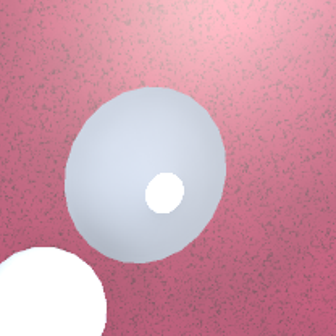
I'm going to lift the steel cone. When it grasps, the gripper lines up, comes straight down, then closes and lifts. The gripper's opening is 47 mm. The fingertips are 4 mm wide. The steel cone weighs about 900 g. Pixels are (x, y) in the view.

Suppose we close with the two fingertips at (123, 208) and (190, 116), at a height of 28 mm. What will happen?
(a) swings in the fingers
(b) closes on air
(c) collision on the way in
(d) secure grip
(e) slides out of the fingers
c
